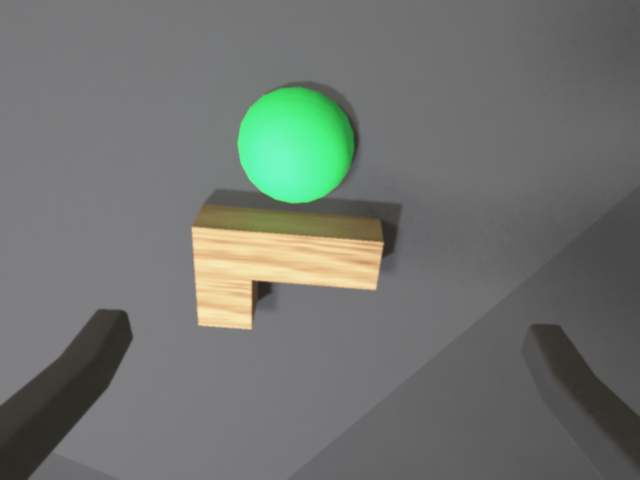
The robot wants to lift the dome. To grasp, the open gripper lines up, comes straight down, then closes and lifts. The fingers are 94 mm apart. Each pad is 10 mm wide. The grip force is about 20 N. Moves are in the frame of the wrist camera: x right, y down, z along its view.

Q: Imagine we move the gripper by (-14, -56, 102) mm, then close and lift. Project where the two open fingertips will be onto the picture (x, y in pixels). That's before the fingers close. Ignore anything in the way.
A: (185, 159) and (398, 166)

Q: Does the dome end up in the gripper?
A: No
